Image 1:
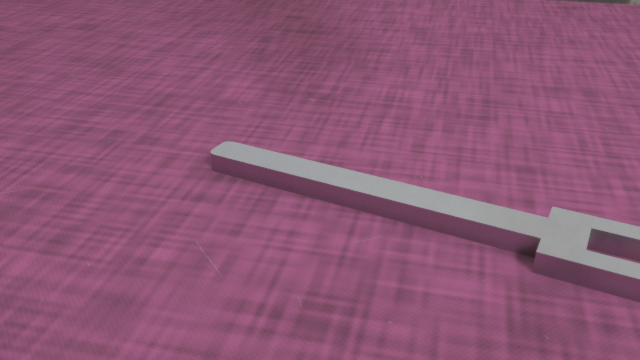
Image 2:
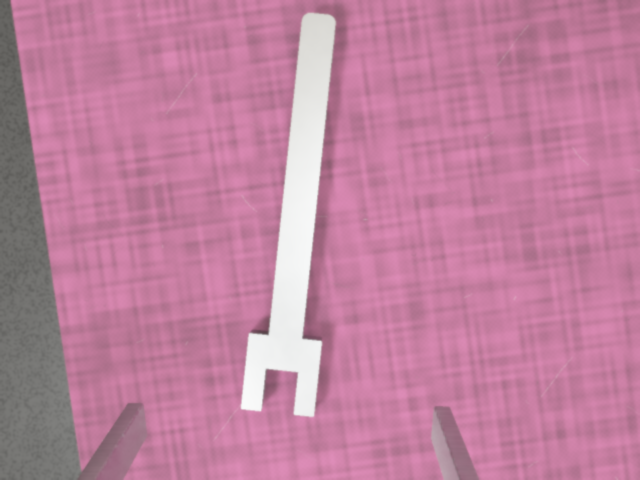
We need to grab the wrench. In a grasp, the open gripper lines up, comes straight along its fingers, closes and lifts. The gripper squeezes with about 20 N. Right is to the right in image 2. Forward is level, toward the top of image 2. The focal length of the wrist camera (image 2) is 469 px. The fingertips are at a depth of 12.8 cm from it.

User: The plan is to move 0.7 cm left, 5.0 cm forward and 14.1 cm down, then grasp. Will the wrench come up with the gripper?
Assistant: No.
